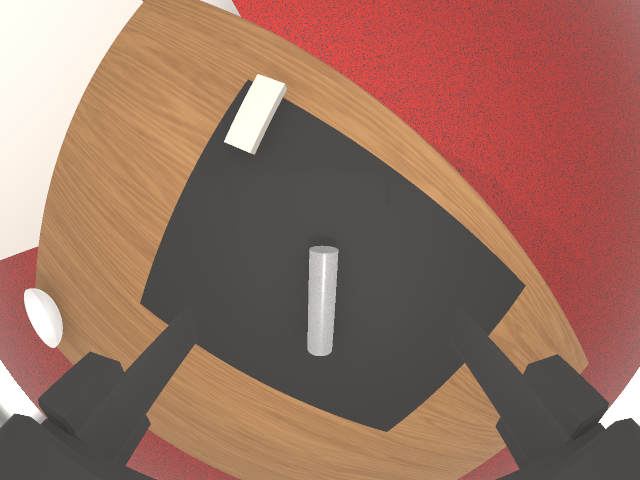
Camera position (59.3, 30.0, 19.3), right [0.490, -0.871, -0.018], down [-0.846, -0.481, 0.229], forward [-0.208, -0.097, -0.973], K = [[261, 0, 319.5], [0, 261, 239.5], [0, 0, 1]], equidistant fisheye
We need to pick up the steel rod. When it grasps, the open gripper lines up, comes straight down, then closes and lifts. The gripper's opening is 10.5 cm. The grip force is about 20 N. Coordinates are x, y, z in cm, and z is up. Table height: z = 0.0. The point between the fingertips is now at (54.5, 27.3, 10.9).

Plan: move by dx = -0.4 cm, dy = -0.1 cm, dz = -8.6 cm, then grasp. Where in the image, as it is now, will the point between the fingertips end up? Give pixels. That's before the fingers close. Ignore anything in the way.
(322, 267)

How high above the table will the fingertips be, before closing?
2.3 cm

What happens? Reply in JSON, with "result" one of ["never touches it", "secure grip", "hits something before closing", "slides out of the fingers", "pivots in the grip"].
{"result": "never touches it"}
